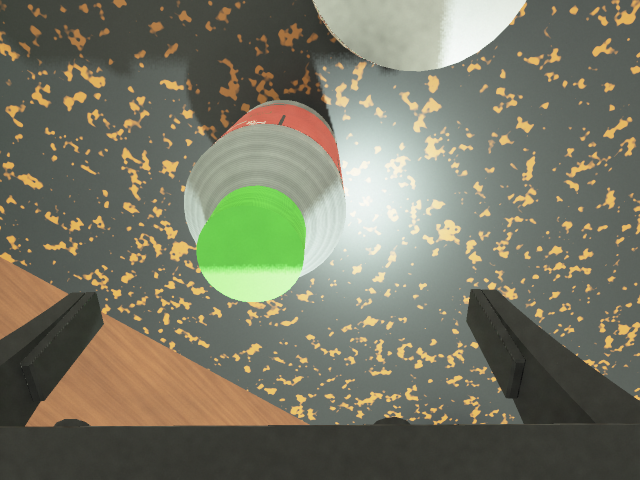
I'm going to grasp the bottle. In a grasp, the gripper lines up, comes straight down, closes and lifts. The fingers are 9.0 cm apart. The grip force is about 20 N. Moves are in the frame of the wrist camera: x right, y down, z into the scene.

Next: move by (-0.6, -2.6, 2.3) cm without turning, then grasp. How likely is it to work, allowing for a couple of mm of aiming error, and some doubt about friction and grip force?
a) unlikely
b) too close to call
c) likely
b
